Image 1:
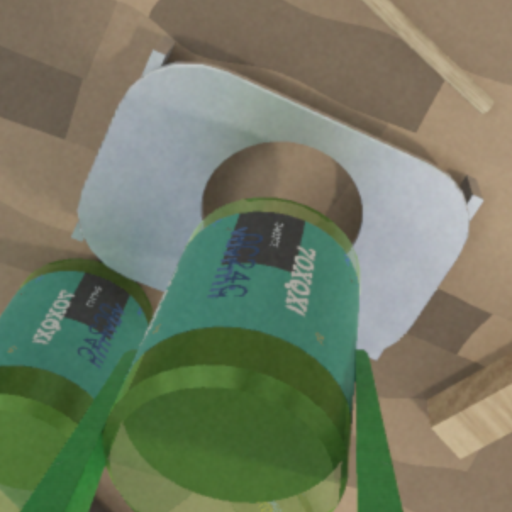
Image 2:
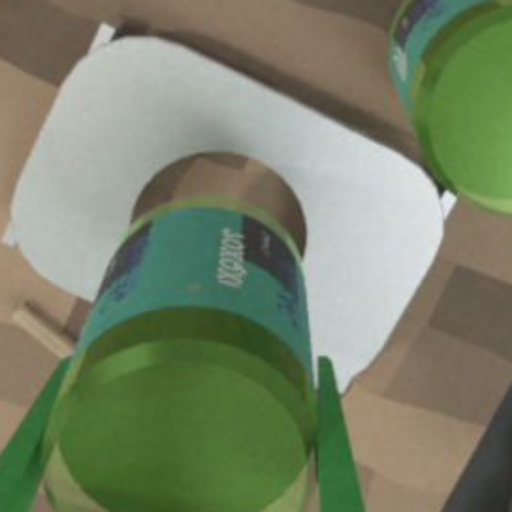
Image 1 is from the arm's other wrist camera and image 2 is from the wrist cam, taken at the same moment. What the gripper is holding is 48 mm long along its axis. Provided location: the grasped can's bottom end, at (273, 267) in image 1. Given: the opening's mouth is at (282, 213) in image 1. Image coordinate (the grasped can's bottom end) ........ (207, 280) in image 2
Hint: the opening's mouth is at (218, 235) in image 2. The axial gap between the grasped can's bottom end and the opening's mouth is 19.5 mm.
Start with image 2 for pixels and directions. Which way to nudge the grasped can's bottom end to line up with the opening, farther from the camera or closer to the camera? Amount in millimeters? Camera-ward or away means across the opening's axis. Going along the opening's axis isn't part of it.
farther, 0.6 mm
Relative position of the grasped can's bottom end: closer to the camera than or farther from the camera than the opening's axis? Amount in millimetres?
closer, 0.6 mm
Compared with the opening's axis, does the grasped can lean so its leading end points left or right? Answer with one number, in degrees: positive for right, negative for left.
-3
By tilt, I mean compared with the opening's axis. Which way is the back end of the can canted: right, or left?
It's canted right.
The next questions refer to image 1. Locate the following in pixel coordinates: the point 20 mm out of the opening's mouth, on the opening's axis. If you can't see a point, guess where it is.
(273, 267)
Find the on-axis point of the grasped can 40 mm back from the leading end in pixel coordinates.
(232, 429)
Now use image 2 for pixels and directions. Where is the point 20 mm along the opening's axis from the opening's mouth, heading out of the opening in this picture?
(206, 285)
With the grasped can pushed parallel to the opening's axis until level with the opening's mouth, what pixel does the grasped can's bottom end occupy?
(218, 232)
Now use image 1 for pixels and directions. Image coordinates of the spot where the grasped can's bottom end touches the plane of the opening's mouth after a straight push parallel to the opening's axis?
(281, 215)
